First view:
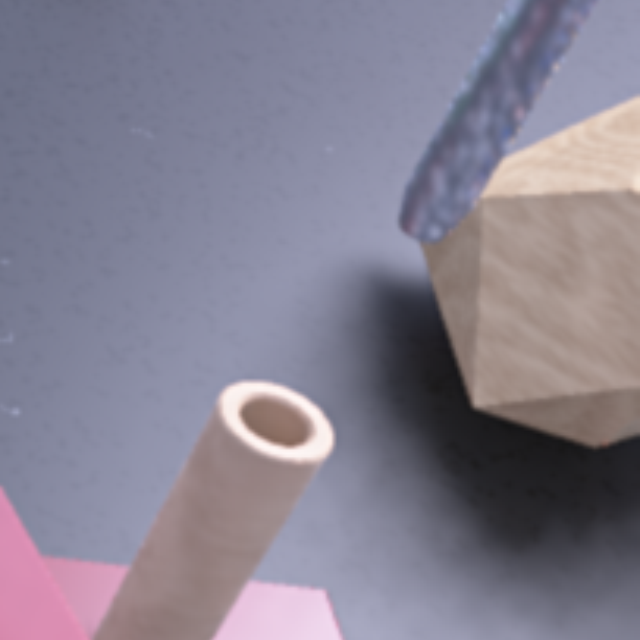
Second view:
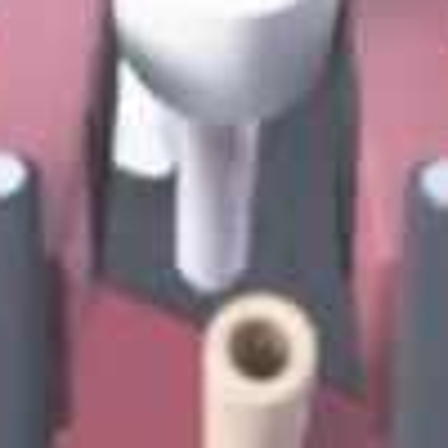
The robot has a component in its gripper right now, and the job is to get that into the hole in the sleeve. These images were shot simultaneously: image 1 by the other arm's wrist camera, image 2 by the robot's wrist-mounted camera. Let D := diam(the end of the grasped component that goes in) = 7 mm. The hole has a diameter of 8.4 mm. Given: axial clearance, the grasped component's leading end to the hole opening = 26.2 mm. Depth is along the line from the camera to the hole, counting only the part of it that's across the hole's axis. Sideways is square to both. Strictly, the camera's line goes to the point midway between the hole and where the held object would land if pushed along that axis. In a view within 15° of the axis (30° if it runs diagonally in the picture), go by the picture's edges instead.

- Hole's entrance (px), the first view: [276, 419]
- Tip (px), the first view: [420, 229]
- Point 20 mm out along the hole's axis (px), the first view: [352, 286]
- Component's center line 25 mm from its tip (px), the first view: [541, 20]
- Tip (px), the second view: [211, 270]
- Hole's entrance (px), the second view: [262, 347]
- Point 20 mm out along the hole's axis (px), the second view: [268, 286]
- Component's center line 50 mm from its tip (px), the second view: [223, 45]
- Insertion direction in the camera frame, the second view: [-0.02, 0.56, 0.83]
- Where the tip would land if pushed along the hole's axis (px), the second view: [209, 352]
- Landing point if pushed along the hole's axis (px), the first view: [315, 406]

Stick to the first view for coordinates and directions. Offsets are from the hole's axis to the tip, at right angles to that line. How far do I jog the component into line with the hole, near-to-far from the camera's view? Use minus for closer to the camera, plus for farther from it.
-5.8 mm

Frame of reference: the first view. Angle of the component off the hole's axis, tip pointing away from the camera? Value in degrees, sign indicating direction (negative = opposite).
+0.5
